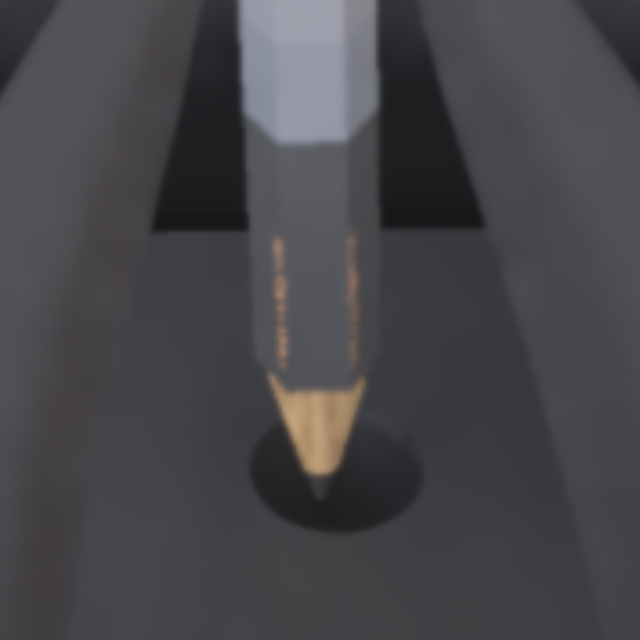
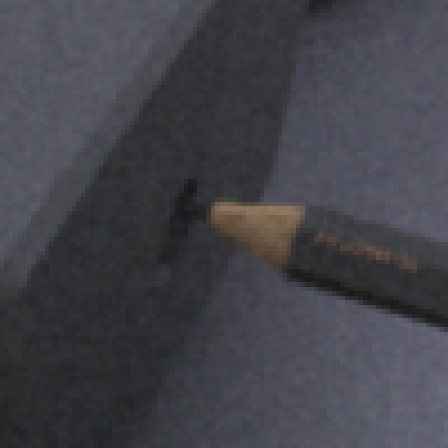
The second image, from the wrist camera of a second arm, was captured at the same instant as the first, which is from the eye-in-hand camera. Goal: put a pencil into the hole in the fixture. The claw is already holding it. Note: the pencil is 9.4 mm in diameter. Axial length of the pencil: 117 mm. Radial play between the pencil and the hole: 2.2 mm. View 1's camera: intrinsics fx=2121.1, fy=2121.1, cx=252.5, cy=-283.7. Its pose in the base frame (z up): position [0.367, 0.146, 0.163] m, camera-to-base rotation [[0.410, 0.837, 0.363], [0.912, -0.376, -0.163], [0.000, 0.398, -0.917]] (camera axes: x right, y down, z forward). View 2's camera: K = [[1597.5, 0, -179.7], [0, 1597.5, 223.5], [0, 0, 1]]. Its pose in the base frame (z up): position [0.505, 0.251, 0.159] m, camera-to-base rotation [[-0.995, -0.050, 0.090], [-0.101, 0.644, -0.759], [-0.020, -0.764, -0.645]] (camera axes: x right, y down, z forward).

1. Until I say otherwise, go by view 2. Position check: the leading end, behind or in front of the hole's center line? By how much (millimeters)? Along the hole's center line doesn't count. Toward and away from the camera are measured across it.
In front, 1.0 mm
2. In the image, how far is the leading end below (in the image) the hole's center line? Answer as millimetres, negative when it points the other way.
-3.2
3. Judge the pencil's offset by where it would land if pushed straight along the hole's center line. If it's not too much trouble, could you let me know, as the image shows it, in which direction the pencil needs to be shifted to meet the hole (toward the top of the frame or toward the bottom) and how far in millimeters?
Toward the bottom of the frame, 3.2 mm
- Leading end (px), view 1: (321, 494)
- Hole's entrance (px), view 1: (336, 467)
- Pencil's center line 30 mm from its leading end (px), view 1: (312, 169)
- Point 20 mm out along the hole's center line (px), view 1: (337, 260)
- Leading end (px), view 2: (184, 207)
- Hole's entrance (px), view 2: (176, 232)
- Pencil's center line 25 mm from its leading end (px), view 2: (396, 271)
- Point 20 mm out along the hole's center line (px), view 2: (342, 285)
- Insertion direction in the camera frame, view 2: [-0.87, -0.30, 0.38]
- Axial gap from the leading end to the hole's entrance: 0.2 mm
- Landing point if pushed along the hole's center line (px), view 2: (182, 206)
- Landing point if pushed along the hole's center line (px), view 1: (321, 496)
